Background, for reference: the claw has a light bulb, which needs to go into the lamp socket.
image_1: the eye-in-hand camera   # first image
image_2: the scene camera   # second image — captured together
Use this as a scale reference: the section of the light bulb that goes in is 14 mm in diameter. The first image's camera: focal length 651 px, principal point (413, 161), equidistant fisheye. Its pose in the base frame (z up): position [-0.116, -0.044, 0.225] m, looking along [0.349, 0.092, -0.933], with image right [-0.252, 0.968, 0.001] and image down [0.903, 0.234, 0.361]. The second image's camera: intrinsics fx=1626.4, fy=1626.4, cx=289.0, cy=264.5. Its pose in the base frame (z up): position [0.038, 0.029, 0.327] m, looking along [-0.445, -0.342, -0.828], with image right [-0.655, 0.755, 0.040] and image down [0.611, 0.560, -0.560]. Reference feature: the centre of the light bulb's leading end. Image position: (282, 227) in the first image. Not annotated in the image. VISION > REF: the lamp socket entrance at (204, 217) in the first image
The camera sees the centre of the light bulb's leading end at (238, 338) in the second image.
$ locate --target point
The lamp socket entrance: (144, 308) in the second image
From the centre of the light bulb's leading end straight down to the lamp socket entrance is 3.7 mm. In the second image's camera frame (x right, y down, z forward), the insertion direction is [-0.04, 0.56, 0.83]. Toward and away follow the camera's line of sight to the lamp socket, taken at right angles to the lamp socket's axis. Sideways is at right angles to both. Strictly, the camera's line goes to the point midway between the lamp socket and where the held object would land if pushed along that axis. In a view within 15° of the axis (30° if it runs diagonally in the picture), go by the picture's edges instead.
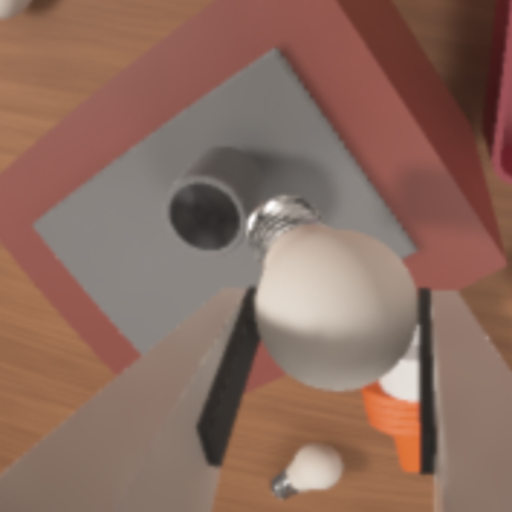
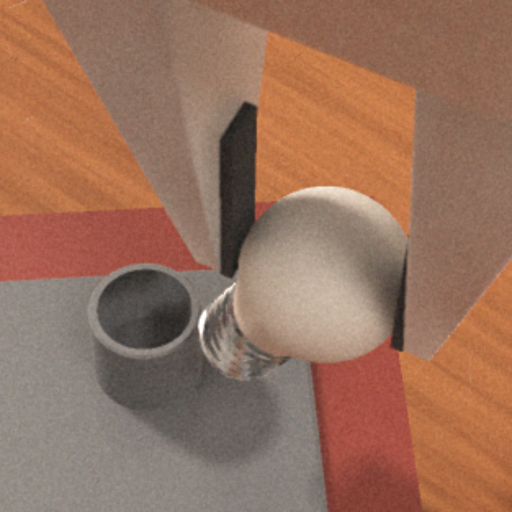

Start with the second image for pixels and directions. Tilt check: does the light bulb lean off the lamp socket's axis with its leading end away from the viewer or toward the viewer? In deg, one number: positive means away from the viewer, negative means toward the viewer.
14
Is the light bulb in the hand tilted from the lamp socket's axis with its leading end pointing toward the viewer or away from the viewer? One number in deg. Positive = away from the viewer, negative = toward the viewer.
14
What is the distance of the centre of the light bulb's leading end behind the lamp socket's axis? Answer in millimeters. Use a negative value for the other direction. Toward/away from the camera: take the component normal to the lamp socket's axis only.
-7.9
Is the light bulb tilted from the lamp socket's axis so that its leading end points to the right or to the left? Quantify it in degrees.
22 degrees left
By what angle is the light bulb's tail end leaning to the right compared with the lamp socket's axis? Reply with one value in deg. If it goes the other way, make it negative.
22
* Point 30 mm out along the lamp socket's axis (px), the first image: (150, 302)
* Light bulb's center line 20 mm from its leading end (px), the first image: (317, 280)
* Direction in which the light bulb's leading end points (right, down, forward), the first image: [-0.44, -0.33, 0.84]
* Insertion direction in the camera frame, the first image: [0.00, -0.36, 0.93]
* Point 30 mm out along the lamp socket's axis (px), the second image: (137, 191)
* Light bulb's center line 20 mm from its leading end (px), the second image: (296, 296)
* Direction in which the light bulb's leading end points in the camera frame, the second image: [-0.43, 0.33, 0.84]
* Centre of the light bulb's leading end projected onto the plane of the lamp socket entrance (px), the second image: (238, 351)
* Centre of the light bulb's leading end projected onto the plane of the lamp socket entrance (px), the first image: (286, 219)
